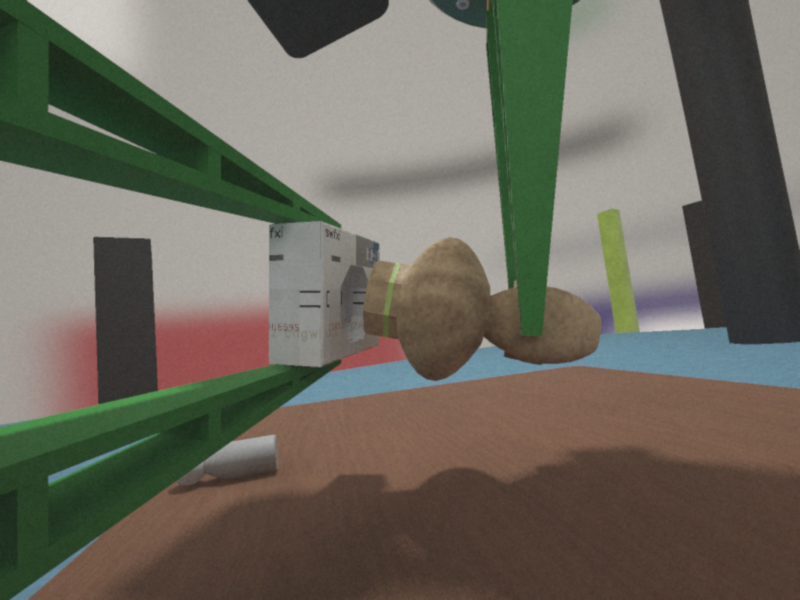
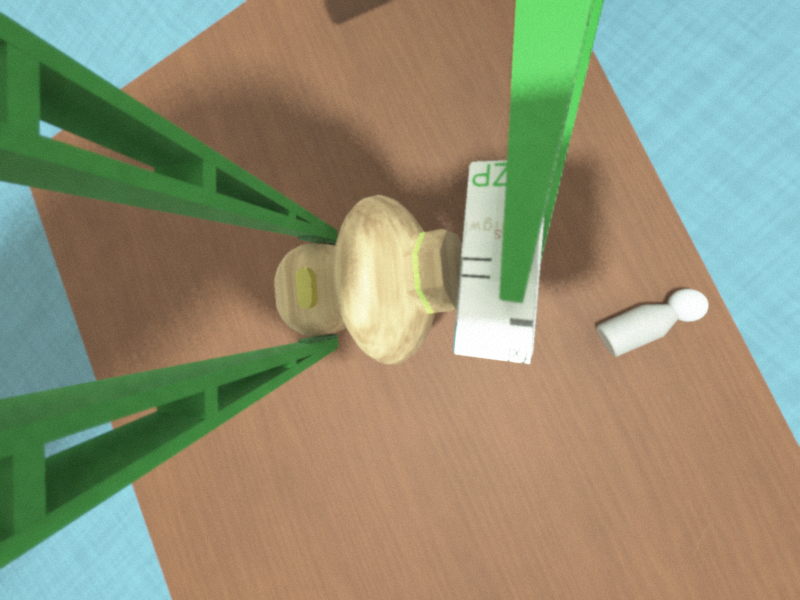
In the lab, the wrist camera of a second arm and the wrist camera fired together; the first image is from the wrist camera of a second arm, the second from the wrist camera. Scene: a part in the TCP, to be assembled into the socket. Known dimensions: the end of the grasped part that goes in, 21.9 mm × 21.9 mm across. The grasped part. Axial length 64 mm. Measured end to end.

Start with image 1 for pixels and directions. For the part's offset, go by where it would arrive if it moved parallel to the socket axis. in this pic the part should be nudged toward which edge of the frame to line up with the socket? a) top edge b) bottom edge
b
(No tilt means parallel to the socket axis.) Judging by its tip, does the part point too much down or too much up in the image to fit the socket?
up
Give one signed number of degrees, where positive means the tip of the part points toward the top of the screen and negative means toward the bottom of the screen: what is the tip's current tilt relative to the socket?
9
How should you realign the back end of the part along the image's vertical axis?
Tilt it up
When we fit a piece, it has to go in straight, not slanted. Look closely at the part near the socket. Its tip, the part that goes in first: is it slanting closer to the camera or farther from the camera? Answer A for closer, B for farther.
A
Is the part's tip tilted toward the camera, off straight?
Yes.
